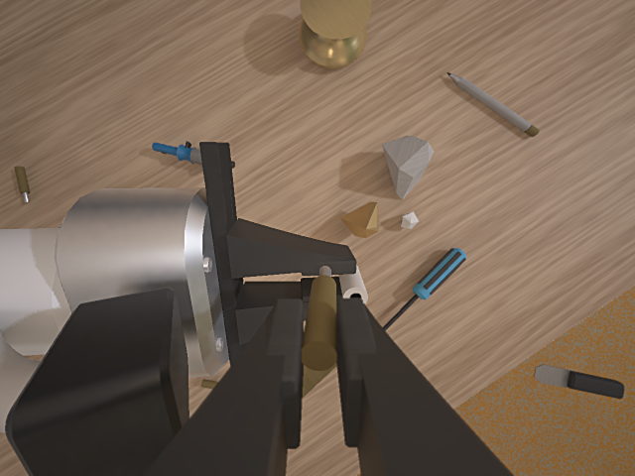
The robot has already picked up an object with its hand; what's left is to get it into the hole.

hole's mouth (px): (355, 298)
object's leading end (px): (325, 270)
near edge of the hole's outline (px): (354, 292)
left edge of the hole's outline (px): (349, 299)
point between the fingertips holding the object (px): (319, 327)
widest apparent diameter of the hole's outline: 12 px
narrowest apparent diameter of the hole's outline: 10 px
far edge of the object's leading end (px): (326, 275)
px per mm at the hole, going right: 2.6
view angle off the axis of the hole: 34 degrees
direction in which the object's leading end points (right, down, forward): [0.06, -0.31, 0.95]
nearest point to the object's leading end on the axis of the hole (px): (356, 299)
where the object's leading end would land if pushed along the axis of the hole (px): (325, 269)
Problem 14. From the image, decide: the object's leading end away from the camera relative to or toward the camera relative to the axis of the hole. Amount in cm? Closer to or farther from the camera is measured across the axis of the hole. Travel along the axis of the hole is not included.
toward, 1.47 cm
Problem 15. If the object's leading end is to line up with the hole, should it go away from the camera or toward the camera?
away
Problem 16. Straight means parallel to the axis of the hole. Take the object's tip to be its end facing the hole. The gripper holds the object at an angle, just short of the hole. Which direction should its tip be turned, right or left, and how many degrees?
Left, 4 degrees
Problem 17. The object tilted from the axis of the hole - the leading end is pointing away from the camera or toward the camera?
away
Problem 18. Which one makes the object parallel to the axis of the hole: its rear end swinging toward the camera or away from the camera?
away
